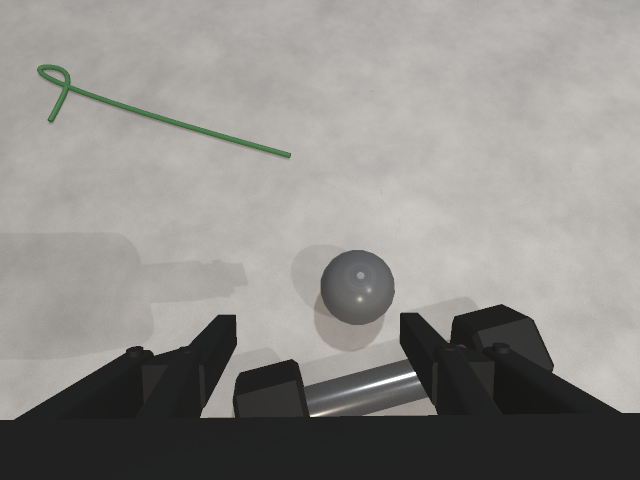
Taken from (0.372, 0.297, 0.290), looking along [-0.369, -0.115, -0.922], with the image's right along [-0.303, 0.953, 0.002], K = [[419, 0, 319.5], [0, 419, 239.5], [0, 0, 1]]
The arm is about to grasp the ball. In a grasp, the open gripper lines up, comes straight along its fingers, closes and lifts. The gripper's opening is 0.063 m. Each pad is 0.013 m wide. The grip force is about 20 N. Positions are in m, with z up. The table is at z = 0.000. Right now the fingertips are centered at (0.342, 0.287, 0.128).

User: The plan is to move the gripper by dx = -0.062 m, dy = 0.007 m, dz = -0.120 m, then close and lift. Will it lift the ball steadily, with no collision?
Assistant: Yes.
